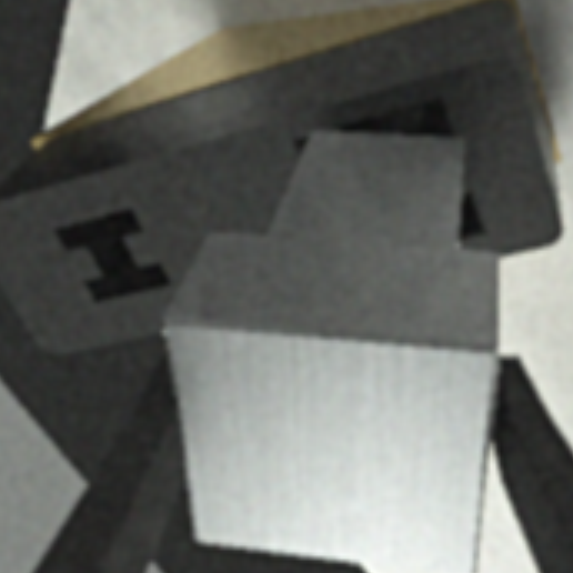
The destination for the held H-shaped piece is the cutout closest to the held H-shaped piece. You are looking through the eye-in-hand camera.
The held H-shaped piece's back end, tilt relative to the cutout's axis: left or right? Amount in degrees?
0°

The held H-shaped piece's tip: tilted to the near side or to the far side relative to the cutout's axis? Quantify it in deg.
near side, 1°

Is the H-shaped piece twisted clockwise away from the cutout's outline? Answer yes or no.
Yes

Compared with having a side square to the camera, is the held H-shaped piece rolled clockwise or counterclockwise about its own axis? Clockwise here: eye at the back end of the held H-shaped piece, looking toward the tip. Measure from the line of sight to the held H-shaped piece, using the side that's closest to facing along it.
counterclockwise

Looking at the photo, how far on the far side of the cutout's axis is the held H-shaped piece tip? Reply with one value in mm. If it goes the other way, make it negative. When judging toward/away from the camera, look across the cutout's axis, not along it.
0

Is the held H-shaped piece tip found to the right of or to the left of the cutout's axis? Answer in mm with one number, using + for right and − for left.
0

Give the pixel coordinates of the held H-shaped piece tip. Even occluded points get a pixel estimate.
[387, 199]

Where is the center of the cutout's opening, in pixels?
[390, 186]

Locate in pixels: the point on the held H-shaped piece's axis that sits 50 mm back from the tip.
[359, 322]

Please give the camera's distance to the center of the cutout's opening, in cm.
21.9 cm

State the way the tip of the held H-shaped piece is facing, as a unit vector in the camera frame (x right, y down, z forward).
[0.16, -0.49, 0.86]

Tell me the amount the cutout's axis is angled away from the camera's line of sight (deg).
28°

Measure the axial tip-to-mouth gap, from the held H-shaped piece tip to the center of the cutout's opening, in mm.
8 mm

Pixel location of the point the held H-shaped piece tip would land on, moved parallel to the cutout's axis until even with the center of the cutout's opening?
[390, 184]
